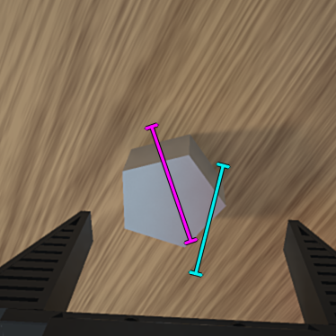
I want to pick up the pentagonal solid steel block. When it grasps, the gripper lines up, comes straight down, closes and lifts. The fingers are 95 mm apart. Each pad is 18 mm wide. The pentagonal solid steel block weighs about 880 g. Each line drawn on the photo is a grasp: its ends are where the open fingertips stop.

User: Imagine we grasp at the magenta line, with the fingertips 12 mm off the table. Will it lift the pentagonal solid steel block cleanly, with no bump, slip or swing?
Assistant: Yes.
